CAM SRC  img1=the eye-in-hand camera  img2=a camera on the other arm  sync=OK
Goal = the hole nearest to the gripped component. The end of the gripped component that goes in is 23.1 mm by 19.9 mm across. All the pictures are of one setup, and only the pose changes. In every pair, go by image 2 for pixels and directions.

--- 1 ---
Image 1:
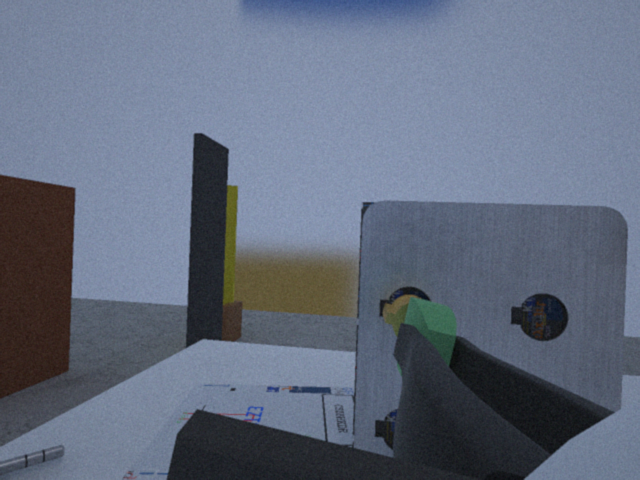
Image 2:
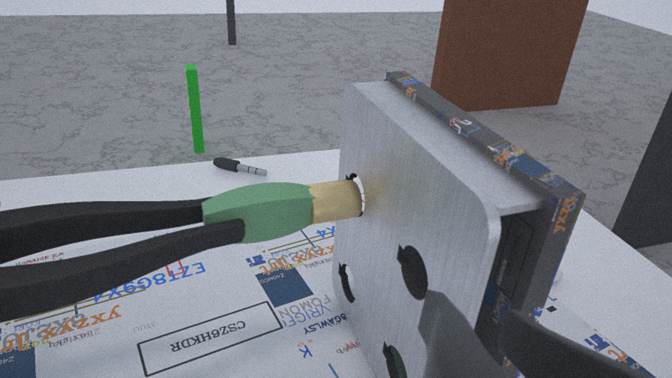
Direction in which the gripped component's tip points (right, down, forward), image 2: [0.94, -0.14, 0.33]

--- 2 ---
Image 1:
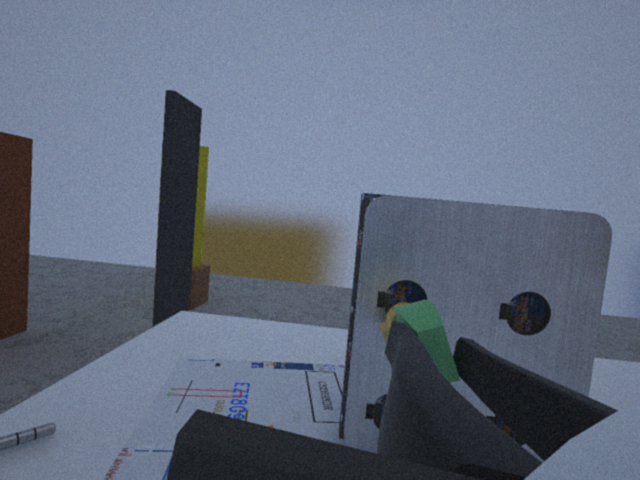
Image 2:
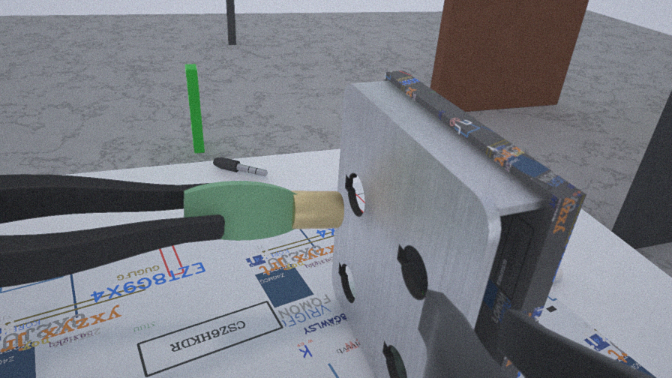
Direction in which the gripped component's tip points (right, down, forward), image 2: [0.94, 0.01, 0.35]

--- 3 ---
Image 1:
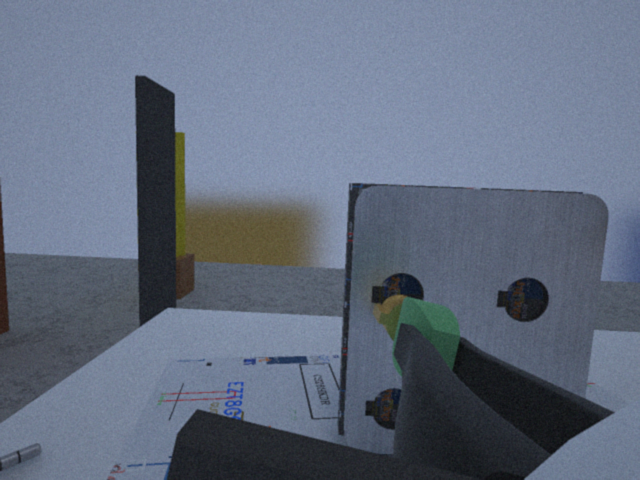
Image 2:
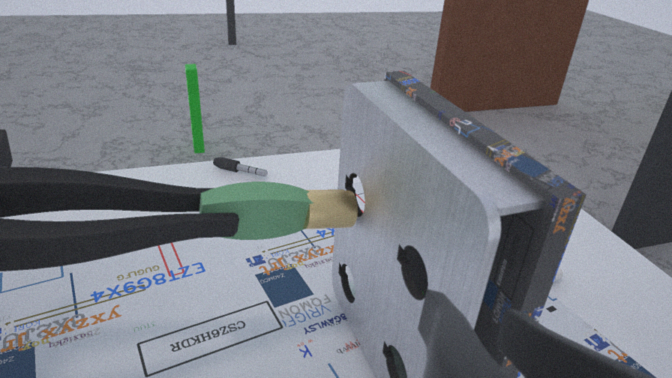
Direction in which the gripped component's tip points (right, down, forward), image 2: [0.93, -0.01, 0.36]

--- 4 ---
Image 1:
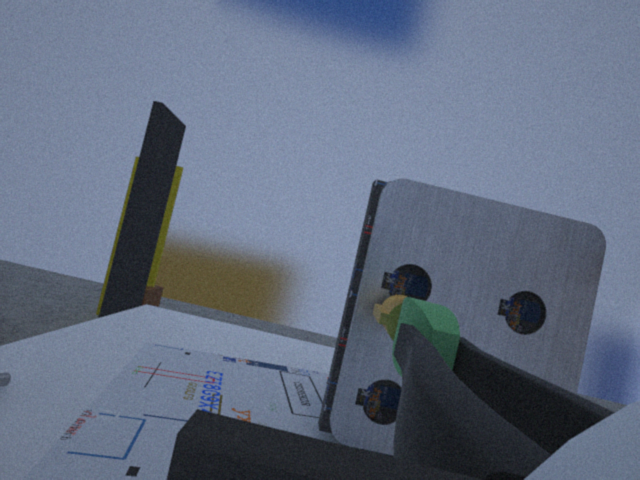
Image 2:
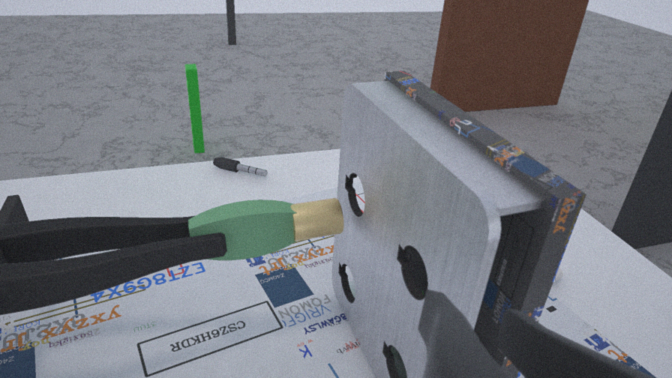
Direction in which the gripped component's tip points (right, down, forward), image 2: [0.96, -0.14, 0.24]

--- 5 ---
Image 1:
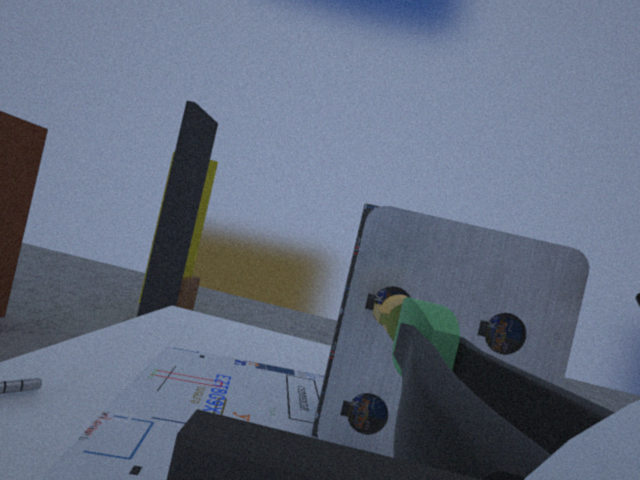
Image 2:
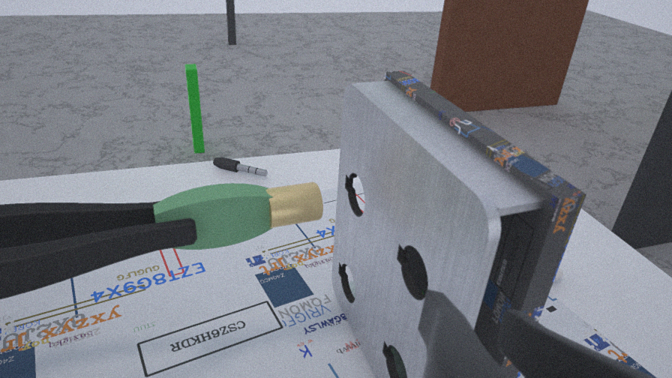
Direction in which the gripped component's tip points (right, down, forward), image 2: [0.94, -0.14, 0.33]

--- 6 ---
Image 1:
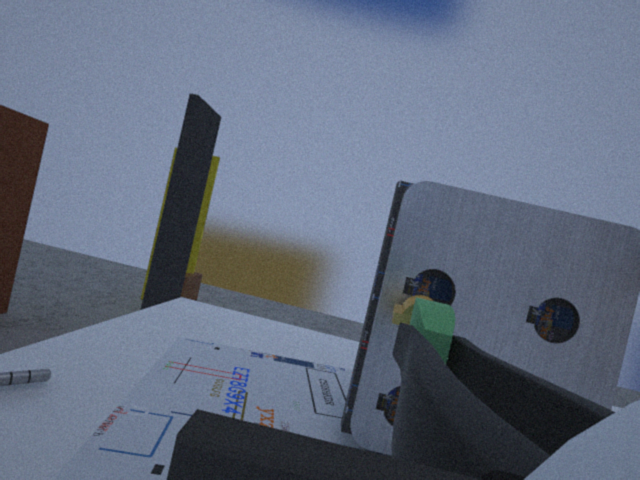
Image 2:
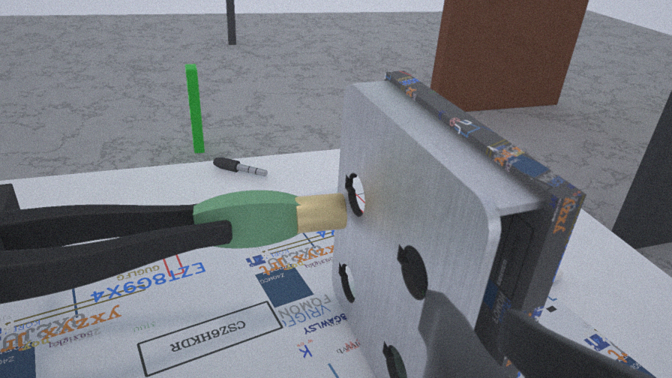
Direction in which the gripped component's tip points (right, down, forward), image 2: [0.98, -0.08, 0.18]
